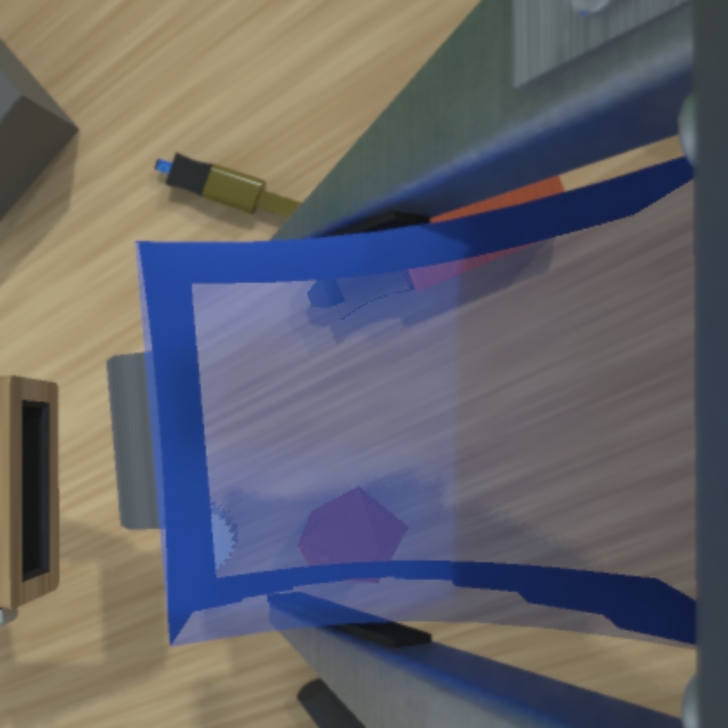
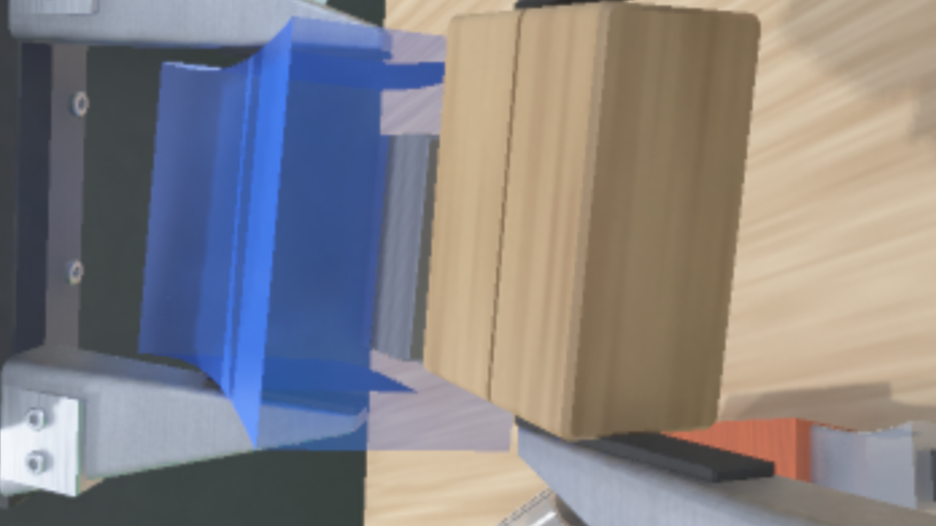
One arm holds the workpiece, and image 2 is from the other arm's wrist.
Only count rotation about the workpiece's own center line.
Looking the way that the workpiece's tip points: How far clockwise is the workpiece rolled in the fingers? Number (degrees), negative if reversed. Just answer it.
-3

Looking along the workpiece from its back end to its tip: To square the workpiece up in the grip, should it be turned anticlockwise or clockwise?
clockwise

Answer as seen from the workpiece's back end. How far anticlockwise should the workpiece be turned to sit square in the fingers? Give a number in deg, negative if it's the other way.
-3

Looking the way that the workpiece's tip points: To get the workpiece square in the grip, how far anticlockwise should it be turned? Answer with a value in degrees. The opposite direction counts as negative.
-3
